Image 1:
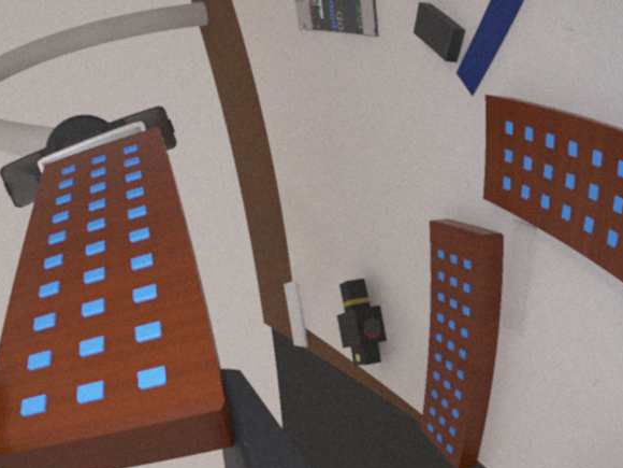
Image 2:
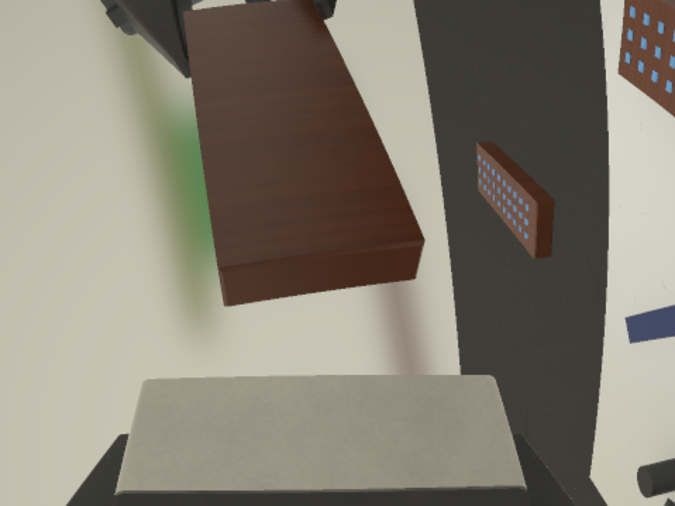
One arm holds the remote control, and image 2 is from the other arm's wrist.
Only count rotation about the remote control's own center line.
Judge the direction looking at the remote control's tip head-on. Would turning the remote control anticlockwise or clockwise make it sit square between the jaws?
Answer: anticlockwise

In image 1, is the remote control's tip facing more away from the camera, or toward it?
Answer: away

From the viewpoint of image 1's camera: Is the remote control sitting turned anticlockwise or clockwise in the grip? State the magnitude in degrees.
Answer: 21 degrees anticlockwise

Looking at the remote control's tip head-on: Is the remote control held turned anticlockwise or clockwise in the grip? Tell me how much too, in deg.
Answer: 21 degrees clockwise
